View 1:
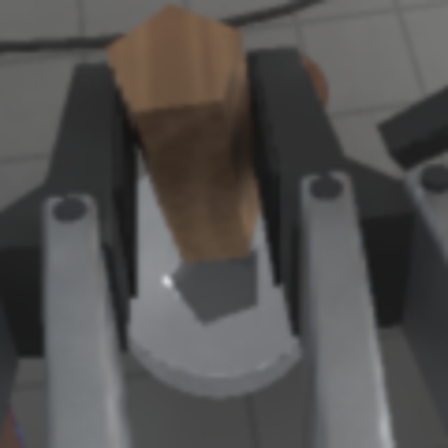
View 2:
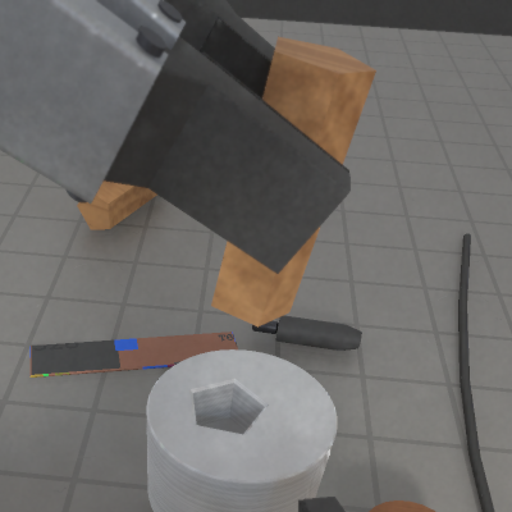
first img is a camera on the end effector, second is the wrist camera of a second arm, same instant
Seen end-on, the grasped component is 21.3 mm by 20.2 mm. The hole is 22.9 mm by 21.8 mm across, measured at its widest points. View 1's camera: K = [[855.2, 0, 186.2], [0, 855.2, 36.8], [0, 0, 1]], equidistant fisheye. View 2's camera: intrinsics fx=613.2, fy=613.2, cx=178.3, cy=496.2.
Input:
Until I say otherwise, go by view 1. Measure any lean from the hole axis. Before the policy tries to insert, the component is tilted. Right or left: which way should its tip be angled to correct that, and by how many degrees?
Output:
Left, 5 degrees

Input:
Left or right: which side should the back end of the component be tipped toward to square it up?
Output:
Right

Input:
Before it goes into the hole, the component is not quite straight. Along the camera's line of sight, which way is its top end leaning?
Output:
Away from the camera

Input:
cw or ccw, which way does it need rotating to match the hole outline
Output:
ccw

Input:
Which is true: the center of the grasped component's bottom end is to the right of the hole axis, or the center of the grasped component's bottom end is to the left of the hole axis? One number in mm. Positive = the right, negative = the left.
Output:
-0.6

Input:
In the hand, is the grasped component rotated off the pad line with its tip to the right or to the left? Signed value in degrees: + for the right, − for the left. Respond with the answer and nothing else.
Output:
+5

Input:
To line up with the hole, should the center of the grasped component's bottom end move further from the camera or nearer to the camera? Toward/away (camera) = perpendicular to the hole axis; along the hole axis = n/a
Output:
Nearer

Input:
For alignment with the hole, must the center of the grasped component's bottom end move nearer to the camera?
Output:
Yes
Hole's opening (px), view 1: (217, 277)
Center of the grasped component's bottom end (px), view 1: (212, 219)
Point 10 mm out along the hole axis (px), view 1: (217, 266)
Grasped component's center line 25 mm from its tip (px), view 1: (197, 156)
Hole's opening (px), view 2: (226, 405)
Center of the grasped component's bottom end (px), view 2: (248, 301)
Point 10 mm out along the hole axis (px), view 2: (229, 380)
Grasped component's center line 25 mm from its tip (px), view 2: (276, 205)
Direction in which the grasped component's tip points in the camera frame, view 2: [-0.18, 0.66, 0.73]
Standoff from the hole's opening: 36.4 mm
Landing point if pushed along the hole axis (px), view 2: (234, 405)
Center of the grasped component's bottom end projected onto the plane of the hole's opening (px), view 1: (214, 269)
